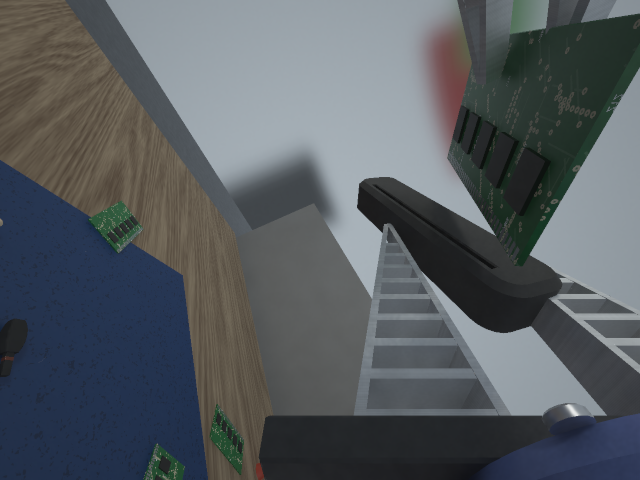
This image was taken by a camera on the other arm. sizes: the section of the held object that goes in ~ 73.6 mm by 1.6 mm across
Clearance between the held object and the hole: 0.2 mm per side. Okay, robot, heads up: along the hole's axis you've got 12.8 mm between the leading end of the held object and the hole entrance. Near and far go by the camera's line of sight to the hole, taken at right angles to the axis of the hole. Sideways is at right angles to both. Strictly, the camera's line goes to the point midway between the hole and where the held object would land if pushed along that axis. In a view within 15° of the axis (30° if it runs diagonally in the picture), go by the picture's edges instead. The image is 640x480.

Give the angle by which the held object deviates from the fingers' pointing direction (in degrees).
18°
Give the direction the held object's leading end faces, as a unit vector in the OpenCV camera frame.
[0.04, 0.81, 0.59]
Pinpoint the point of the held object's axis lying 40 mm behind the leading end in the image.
(523, 45)
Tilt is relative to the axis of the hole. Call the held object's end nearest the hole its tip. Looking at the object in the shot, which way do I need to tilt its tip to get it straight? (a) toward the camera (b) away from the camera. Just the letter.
a
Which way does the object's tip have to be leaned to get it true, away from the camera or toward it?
Toward
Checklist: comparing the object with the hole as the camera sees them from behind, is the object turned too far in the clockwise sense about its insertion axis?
Yes
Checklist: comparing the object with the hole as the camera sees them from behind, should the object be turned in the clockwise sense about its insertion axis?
No
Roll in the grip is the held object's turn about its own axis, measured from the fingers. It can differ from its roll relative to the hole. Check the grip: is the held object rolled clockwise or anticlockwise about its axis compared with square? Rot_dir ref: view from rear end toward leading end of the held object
clockwise
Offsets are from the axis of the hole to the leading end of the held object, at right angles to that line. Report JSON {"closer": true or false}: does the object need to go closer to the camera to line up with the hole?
{"closer": false}
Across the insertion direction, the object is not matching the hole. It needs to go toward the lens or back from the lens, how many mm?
Back from the lens, 4.7 mm.
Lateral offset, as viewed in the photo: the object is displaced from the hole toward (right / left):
Right
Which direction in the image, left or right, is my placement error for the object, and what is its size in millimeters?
Right, 16.4 mm
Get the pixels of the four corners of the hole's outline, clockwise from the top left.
(373, 185), (376, 184), (493, 264), (488, 265)
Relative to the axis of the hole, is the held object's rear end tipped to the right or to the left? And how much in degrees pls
0°
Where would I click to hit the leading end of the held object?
(471, 194)
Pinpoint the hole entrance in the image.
(416, 213)
